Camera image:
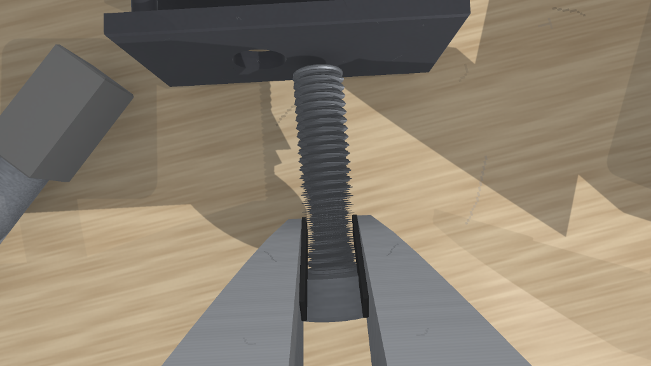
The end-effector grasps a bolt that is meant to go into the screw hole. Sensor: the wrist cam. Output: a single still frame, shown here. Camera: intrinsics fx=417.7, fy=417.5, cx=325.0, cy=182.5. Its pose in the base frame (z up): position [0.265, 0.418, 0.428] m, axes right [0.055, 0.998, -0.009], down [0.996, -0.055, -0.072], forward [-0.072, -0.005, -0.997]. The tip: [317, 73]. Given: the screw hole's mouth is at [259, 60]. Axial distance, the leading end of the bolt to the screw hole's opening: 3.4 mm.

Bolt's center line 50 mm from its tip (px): [334, 293]
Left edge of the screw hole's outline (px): [232, 60]
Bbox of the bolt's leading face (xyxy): [292, 63, 342, 81]
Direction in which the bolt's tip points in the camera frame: [-0.08, -0.99, 0.09]
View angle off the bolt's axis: 70°
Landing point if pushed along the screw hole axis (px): [316, 58]

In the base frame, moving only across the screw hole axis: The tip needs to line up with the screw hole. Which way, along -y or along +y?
-y

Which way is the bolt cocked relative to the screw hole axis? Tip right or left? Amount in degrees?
Left, 1°

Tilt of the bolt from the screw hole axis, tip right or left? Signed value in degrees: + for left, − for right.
1

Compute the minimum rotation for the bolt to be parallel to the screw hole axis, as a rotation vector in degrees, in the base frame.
[0, 1, -1]

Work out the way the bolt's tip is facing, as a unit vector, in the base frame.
[-1.00, -0.02, -0.02]

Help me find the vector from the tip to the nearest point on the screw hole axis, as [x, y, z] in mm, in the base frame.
[0.0, -13.1, 1.1]
